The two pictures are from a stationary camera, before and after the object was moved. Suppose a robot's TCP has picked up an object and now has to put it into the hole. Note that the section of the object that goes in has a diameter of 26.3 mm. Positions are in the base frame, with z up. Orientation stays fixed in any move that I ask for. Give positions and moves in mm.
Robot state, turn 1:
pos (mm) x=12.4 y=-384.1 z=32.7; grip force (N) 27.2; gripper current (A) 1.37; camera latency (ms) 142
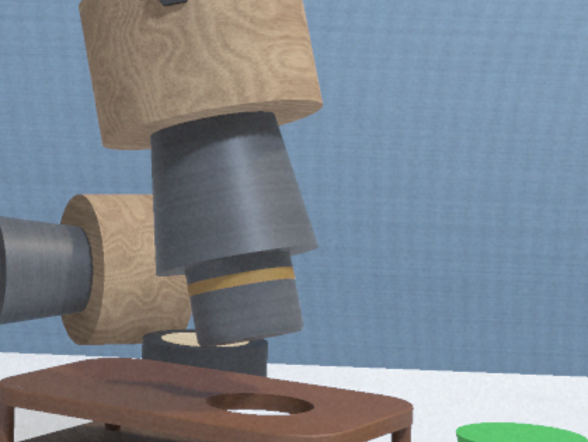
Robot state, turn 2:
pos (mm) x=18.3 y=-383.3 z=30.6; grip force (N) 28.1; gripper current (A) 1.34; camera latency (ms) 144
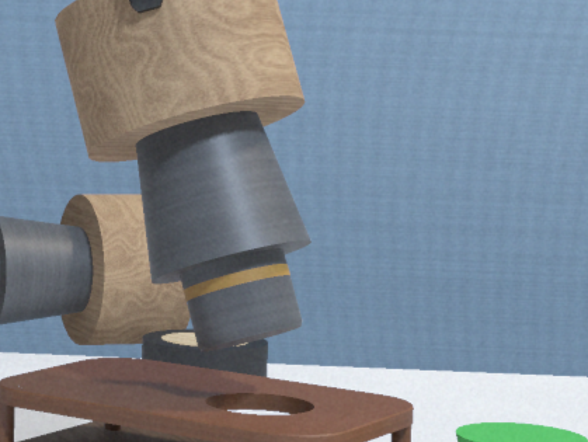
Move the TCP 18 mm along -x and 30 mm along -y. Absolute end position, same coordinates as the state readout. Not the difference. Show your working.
Now at x=18.3 y=-383.3 z=30.6
Move by x=-18.0 y=-30.0 z=0.0
x: 18.3 - 18.0 = 0.3
y: -383.3 - 30.0 = -413.3
z: 30.6 + 0.0 = 30.6
=> x=0.3 y=-413.3 z=30.6

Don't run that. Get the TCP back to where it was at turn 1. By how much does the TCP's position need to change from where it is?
x=-5.9 y=-0.8 z=2.1
